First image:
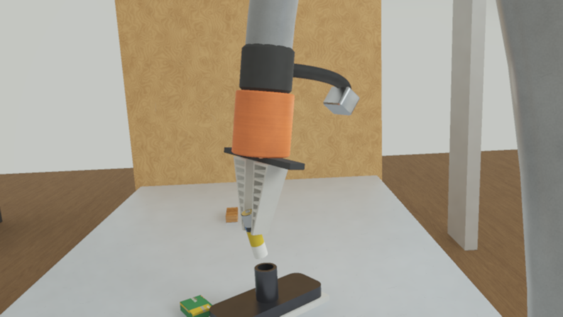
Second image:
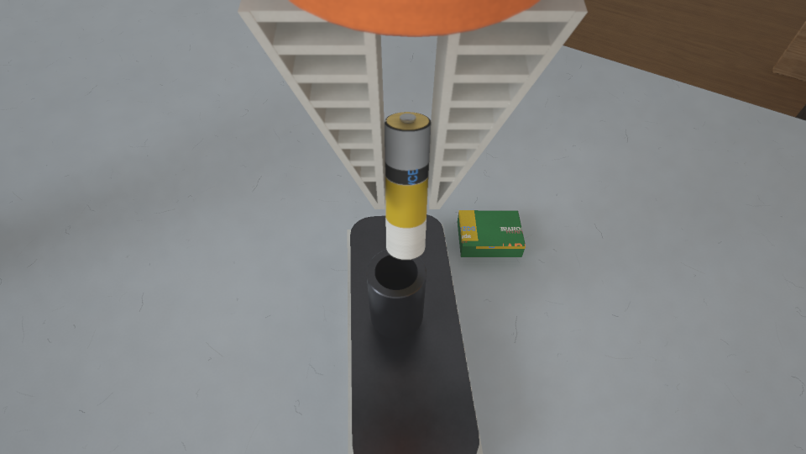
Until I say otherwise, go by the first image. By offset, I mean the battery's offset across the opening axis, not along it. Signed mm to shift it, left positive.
-3.9 mm

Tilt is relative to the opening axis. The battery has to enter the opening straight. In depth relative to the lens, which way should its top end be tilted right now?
Away from the lens

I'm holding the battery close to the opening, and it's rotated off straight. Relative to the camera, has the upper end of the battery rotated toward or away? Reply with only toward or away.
toward

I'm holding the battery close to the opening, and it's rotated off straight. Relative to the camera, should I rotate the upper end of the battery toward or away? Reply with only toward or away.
away

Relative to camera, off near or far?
Far

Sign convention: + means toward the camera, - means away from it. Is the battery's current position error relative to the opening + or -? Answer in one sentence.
The error is -.

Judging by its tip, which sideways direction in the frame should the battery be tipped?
Left
